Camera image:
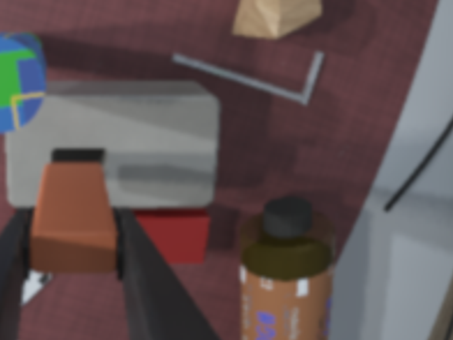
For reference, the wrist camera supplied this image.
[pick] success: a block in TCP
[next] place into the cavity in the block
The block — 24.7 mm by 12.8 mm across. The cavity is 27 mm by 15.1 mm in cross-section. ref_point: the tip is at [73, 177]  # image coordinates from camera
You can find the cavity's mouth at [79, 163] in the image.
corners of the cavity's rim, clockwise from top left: [50, 147], [109, 147], [108, 178], [50, 178]
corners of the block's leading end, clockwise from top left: [45, 164], [101, 164], [100, 190], [45, 190]
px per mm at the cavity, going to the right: 2.2
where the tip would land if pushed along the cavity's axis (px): [73, 160]
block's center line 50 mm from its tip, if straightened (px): [73, 226]
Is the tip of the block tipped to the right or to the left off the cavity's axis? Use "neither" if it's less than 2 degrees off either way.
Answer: neither
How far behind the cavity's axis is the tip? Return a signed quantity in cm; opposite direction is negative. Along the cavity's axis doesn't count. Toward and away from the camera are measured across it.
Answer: -0.14
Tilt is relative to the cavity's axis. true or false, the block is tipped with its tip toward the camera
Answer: false
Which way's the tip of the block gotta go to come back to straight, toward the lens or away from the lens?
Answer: Toward
